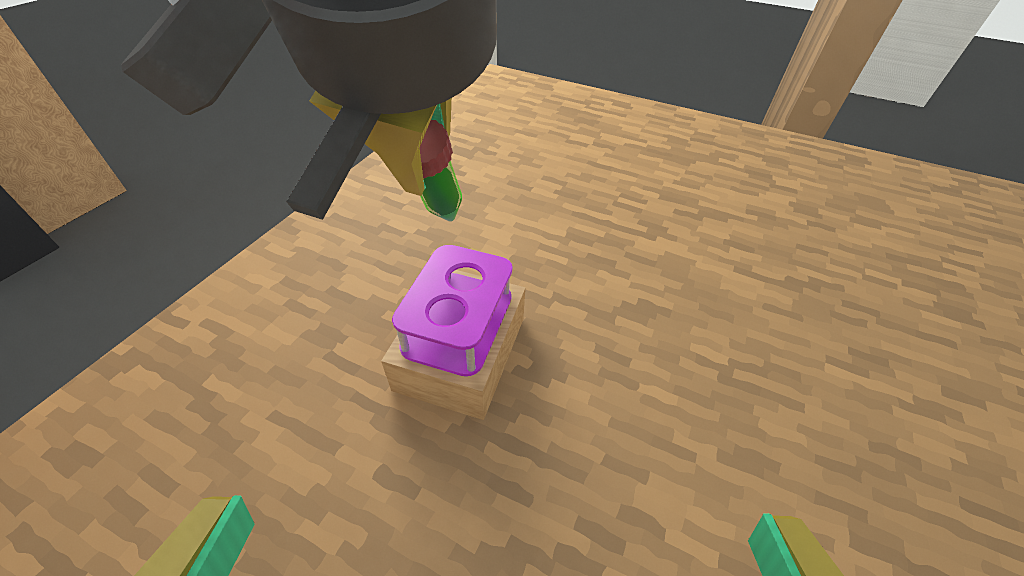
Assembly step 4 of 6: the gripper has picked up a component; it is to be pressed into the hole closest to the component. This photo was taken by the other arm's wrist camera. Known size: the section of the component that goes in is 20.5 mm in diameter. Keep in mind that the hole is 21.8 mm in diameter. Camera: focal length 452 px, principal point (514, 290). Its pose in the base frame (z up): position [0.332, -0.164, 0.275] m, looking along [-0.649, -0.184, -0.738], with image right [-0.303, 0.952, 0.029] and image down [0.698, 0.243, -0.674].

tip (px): (450, 217)
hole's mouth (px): (465, 276)
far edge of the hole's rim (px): (464, 264)
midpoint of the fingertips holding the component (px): (428, 163)
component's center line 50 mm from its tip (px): (426, 159)
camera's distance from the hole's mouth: 29.0 cm
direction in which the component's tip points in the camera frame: [0.09, 0.39, 0.92]
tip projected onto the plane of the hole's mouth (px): (456, 274)
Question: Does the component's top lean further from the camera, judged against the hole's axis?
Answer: no
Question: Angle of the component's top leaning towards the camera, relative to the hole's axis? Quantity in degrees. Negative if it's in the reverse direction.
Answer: 18.4
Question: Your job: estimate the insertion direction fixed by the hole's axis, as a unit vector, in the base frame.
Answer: [0.00, 0.00, -1.00]
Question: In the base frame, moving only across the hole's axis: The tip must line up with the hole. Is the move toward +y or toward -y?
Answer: +y
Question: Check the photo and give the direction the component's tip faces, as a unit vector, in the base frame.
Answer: [-0.35, 0.01, -0.94]
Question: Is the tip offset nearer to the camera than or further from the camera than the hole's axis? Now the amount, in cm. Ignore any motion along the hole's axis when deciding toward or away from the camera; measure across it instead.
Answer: further, 0.23 cm
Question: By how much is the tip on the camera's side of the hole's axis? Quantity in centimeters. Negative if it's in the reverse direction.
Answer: -0.23
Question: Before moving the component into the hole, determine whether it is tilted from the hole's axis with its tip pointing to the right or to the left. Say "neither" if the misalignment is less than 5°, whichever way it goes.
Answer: right
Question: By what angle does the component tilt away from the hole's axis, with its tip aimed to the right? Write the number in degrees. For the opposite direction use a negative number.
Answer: 9.4
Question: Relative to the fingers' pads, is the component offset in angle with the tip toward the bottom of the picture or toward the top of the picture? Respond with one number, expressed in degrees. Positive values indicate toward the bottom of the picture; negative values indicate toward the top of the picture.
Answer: 0.0
